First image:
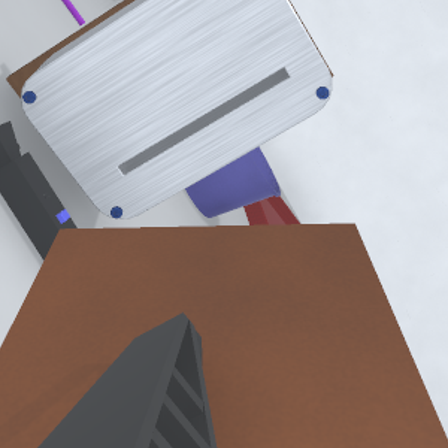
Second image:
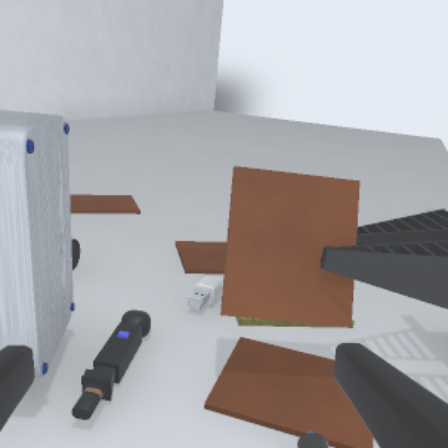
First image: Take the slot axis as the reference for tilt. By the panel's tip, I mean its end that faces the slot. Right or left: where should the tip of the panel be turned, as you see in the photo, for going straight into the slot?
left
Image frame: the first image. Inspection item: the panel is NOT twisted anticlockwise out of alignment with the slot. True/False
True
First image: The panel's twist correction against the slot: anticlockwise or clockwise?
The twist correction is anticlockwise.
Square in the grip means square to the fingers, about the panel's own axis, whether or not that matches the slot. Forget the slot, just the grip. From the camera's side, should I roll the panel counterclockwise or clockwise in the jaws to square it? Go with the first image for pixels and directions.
counterclockwise
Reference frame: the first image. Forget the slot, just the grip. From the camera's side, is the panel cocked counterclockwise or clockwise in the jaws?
clockwise
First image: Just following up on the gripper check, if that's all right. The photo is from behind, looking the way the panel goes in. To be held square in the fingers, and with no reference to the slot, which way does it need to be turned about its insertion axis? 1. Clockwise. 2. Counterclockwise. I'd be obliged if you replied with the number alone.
2
